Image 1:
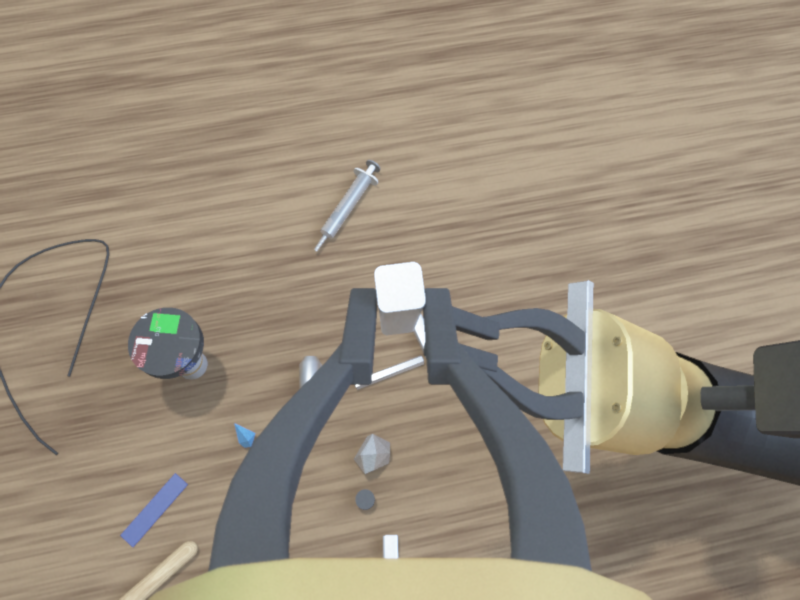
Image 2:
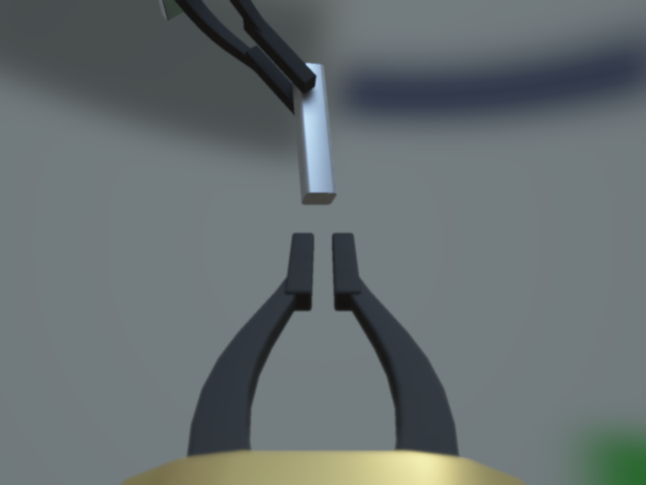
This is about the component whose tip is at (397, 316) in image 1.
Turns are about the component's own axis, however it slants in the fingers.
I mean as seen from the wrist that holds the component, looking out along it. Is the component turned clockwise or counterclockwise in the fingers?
Counterclockwise
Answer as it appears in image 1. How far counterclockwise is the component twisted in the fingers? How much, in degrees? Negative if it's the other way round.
7.4
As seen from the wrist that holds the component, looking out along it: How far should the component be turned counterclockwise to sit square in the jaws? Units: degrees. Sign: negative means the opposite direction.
-7.4
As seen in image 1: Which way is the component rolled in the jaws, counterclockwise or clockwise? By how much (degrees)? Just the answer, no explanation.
7.4 deg counterclockwise
